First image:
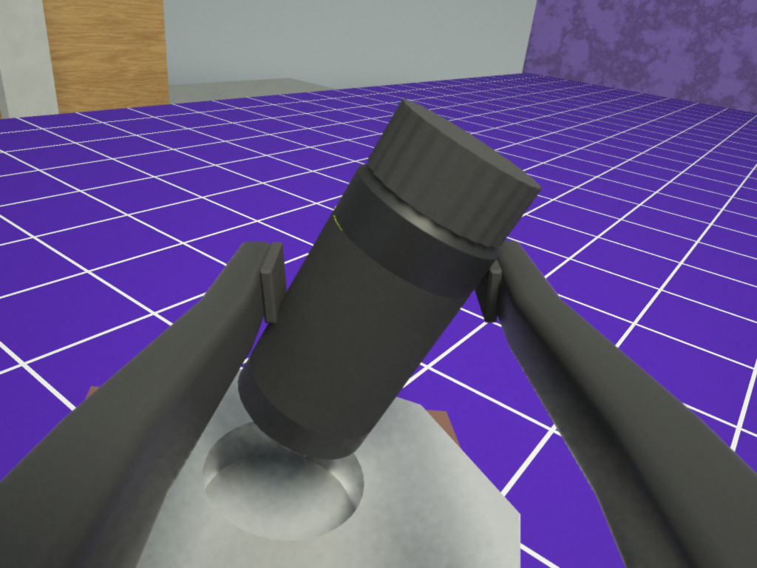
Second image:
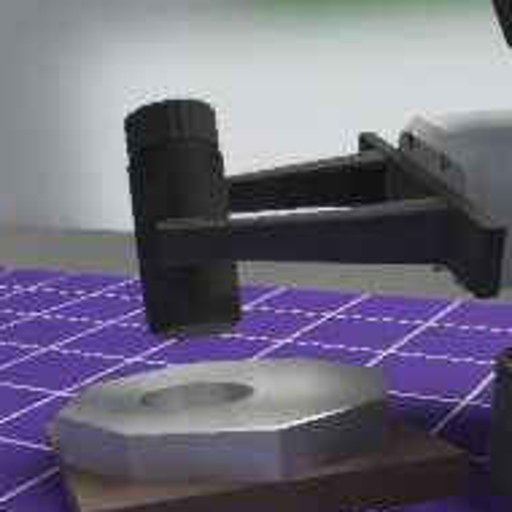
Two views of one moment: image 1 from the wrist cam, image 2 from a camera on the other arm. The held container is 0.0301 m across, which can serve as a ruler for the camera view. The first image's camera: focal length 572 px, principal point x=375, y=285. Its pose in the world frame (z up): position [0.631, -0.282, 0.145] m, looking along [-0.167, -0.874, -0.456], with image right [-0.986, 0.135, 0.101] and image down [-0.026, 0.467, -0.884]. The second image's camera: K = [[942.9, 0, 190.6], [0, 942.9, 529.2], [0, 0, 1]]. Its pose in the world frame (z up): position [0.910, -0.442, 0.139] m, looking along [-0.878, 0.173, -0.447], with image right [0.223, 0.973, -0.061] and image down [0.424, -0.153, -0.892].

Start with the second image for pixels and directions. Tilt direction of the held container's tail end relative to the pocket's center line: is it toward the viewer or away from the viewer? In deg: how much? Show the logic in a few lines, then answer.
If it were straight, the held container would be seen about 82° from end-on
It's seen about 100° from end-on
Its tail end leans 100 - 82 = 18° away from the viewer, so its leading end points toward the viewer
Final answer: 18° away
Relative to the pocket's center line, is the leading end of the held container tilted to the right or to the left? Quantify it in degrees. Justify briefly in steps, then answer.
Leading end at x=195, y=331
50 mm back along its center line: x=176, y=170
If it were straight, that would be at x=181, y=160
The difference has a component of 6.1 px to the left
At about 3.31 px/mm, that's 6.1 / 3.31 = 1.8 mm
Its tail end leans asin(1.8 / 50) = 2° that way, so its leading end points to the right
Final answer: 2° right
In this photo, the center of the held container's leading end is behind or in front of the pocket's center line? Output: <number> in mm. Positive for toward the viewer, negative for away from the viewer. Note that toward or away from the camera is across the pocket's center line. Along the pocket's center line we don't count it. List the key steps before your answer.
The second image: leading end at x=195, y=331, pocket at x=196, y=394
The first image: leading end at x=299, y=410, pocket at x=285, y=472
Let g be the gap along the axis, d the offset away from the second image's camera, and s the offset to the right in the second image
s ≈ 1.5 mm
In the second image it looks 19.5 mm out along the axis: 0.98 g + 0.21 d = 19.5
In the first image it looks 0.3 mm across the axis (right is positive): 1.0 d - 0.06 s = 0.3
Solving: g = 19.8 mm, d = 0.4 mm
Final answer: -0.4
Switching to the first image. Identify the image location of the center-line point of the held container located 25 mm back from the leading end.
x=356, y=322
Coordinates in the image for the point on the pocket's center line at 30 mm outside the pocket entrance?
x=306, y=367
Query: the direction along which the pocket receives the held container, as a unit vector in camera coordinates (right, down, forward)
[-0.21, 0.88, 0.43]
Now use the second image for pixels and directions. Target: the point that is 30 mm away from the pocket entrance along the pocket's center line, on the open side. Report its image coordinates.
x=188, y=299
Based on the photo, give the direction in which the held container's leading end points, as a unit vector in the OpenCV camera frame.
[0.12, 0.99, 0.04]
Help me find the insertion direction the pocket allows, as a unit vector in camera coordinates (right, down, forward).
[0.09, 0.93, 0.34]
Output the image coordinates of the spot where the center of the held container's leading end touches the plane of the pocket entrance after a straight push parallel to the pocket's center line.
x=201, y=394
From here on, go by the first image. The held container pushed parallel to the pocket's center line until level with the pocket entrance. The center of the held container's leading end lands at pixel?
x=286, y=477
